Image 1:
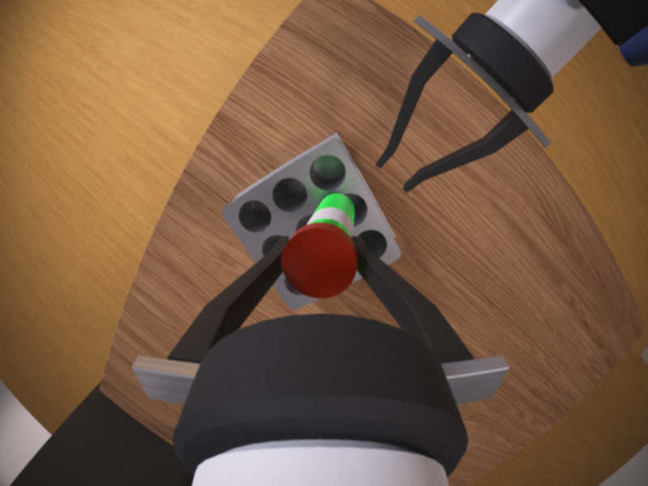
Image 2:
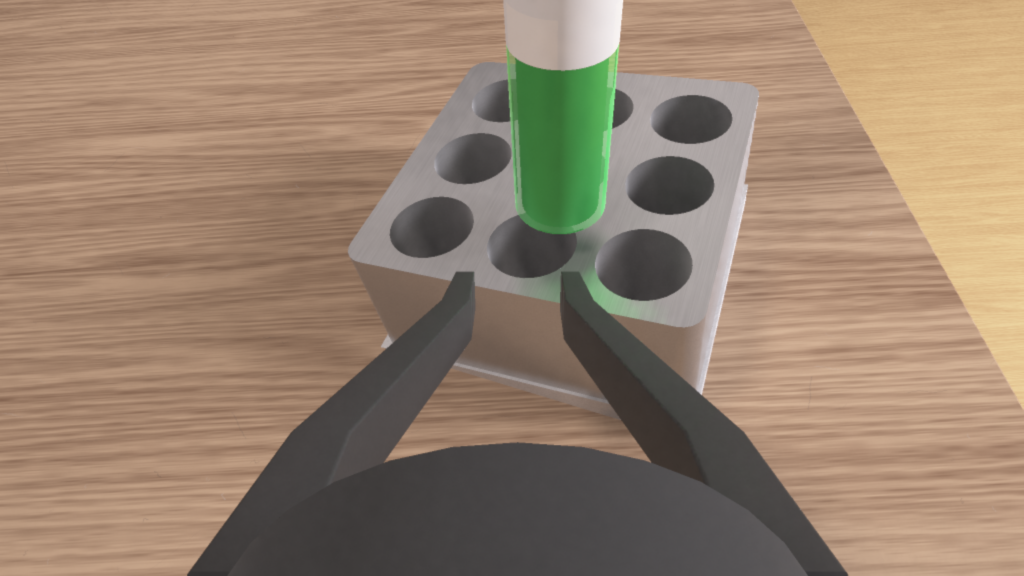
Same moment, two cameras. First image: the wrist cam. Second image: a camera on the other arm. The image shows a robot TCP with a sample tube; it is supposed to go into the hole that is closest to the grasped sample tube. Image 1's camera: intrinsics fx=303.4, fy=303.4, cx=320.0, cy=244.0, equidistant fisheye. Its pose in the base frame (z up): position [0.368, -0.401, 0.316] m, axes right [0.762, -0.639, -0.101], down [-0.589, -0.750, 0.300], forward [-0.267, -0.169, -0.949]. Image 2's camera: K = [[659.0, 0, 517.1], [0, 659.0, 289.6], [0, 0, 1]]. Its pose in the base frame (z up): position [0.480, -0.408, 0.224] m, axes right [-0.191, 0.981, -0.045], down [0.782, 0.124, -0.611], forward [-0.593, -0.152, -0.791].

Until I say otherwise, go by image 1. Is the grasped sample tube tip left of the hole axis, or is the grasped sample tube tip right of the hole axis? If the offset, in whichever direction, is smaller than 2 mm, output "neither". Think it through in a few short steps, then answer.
Tip at (336,210), hole at (350,210)
Gap along the axis ≈ 12.2 mm
Pushed straight in, it lands at (336,206)
Its miss has a component of 12.8 px left
Scale that way ≈ 1.16 px/mm
Offset = 12.8 / 1.16 = 11.0 mm
Final answer: left

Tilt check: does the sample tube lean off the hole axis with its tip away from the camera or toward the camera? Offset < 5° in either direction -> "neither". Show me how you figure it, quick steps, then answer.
If it were straight, the sample tube would be seen about 16° from end-on
It's seen about 13° from end-on
Its back end leans 16 - 13 = 3° toward the camera, so its tip points away from the camera
Final answer: neither

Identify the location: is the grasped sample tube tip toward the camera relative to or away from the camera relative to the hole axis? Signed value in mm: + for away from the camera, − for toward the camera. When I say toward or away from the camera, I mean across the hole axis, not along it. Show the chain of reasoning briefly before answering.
Image 1: tip at (336,210), hole at (350,210)
Image 2: tip at (560,204), hole at (531,243)
Let g be the gap along the axis, d the offset away from image 1's camera, and s the offset to the right in image 1
s ≈ -11.0 mm
In image 1 it looks -1.4 mm out along the axis: 0.28 g + 0.96 d + 0.07 s = -1.4
In image 2 it looks 11.0 mm out along the axis: 0.7 g + 0.57 d - 0.44 s = 11.0
Solving: g = 12.2 mm, d = -4.2 mm
Final answer: -4.2
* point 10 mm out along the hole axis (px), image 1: (350,213)
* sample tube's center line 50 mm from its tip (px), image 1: (331,226)
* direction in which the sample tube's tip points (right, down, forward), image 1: [0.12, -0.32, 0.94]
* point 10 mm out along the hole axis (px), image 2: (527,222)
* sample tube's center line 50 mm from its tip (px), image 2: (561,65)
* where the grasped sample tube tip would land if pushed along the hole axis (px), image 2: (563,230)

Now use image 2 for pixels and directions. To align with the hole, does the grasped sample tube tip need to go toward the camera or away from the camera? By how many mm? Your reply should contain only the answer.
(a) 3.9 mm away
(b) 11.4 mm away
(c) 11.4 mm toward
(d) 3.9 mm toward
d

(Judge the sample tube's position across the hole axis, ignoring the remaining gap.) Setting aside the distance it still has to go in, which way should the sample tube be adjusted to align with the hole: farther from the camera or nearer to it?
Nearer
